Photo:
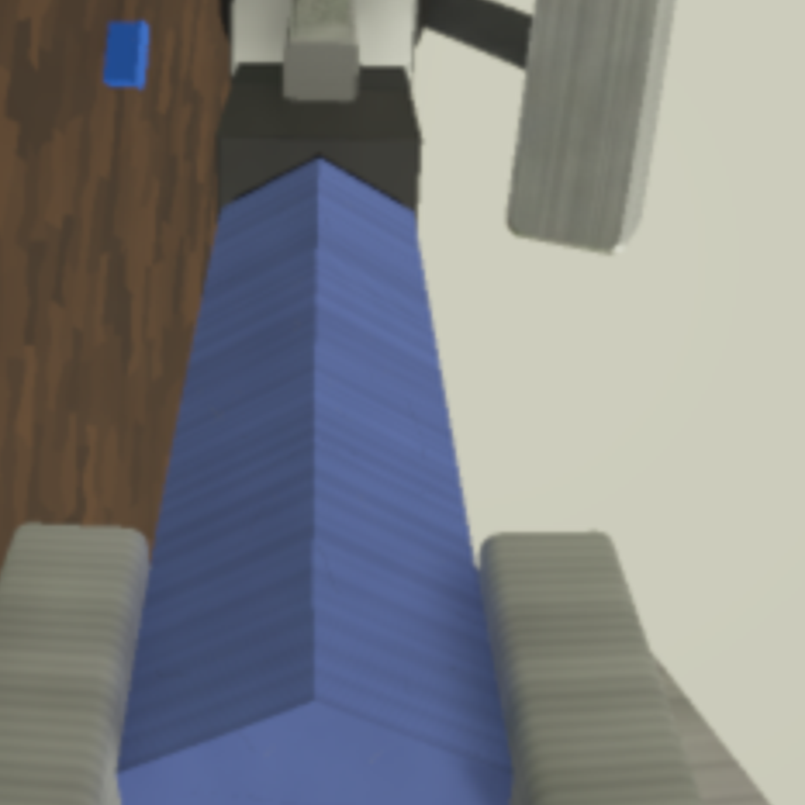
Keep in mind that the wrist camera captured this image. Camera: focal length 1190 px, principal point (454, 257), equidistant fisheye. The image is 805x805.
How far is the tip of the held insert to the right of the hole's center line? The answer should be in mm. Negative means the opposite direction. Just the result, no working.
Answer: 0.0
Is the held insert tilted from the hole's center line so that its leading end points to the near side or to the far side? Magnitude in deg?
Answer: Near side, 1°
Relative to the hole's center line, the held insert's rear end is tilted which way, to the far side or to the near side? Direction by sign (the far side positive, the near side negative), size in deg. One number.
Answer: 1
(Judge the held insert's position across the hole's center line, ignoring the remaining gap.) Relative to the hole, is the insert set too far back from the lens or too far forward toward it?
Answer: Too far forward toward the lens, 6.6 mm.
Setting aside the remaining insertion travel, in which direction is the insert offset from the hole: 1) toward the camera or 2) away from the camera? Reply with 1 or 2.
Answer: 1
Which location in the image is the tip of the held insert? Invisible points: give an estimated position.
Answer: (316, 261)
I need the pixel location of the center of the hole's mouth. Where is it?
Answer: (316, 245)
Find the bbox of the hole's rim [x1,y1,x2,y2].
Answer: [233, 159, 401, 325]
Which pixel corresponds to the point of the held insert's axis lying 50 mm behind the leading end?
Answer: (313, 520)
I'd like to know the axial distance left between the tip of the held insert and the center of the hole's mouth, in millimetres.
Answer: 20.2 mm
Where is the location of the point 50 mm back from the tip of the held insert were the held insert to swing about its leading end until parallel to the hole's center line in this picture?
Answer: (313, 515)
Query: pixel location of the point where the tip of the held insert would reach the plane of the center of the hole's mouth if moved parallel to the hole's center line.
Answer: (318, 199)
